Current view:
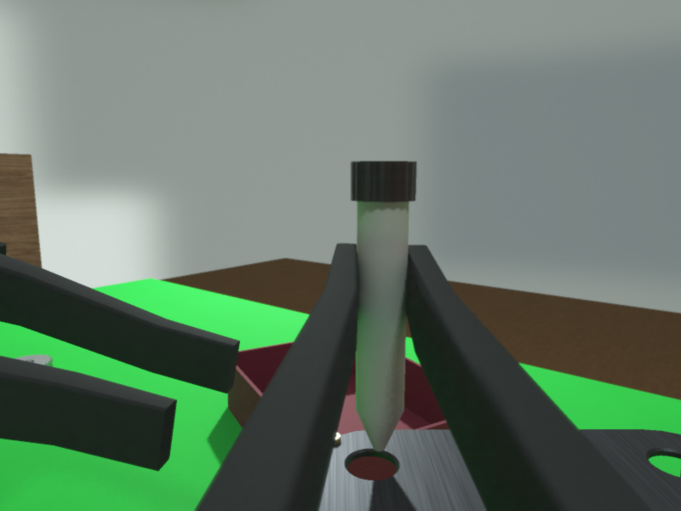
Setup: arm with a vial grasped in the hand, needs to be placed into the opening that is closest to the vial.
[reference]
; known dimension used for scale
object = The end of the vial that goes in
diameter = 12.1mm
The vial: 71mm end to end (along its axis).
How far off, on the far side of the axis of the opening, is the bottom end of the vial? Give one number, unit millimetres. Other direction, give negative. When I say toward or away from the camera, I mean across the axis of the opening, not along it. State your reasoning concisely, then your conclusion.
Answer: Tip at (379, 447), opening at (371, 463)
Gap along the axis ≈ 2.5 mm
Pushed straight in, it lands at (378, 457)
Its miss has a component of 6.8 px away from the camera
Scale that way ≈ 2.26 px/mm
Offset = 6.8 / 2.26 = 3.0 mm
So: 3.0

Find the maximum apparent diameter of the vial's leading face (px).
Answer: 12 px

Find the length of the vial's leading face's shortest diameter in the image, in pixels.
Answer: 7 px

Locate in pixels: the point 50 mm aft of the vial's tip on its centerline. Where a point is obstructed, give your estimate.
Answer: (382, 253)

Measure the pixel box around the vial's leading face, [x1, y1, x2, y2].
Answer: [373, 444, 385, 451]

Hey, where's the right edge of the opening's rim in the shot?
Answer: (397, 464)

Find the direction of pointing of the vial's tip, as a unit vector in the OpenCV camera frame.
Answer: [0.00, 0.99, 0.16]
